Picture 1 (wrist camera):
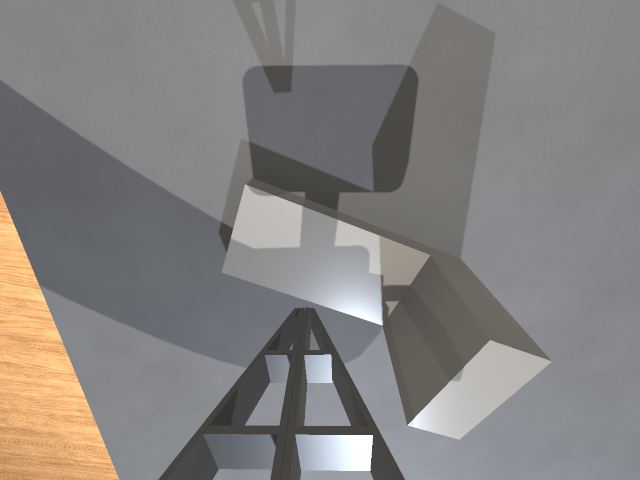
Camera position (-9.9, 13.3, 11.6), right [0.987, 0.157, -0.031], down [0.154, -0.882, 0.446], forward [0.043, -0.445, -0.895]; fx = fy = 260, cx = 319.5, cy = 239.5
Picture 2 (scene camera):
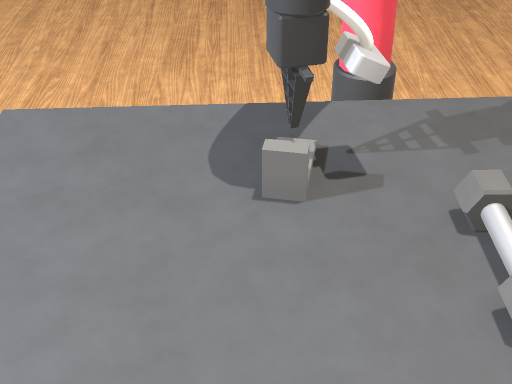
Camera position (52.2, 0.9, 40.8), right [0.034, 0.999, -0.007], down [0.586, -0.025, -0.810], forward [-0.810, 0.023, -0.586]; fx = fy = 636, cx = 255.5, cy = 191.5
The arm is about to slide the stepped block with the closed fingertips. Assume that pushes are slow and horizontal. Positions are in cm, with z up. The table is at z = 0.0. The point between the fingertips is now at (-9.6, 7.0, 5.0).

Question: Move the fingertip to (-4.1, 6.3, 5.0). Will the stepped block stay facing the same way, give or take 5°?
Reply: Yes.
